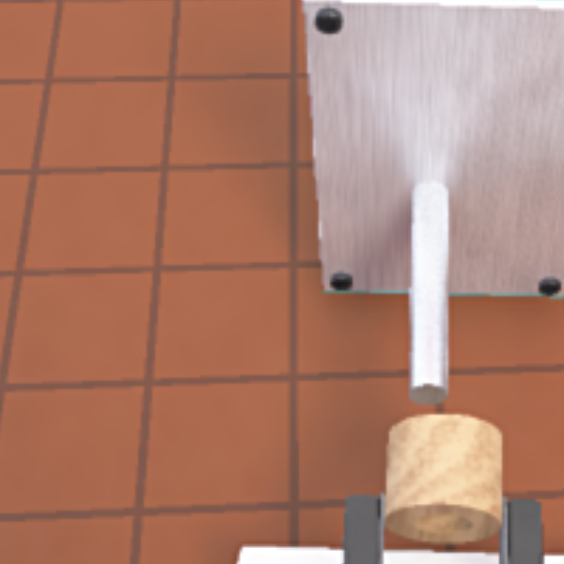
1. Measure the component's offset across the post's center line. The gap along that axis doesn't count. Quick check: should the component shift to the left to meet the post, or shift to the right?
It should shift to the left.

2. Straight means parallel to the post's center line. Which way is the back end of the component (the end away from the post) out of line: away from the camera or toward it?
Away from the camera

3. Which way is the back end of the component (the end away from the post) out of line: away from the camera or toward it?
Away from the camera

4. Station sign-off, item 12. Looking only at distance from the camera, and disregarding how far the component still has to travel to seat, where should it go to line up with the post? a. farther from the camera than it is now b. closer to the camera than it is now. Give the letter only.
b

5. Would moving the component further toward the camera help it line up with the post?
Yes

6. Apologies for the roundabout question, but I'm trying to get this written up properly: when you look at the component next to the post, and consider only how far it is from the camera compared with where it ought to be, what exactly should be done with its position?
Move it closer to the camera
